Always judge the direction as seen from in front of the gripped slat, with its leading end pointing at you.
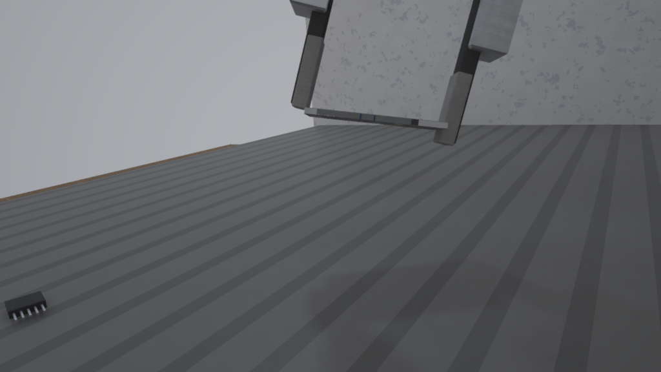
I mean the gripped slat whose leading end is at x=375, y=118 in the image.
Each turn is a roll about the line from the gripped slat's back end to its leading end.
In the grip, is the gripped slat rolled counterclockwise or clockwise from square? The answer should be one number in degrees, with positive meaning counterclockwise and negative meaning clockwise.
8
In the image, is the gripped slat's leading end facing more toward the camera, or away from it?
toward
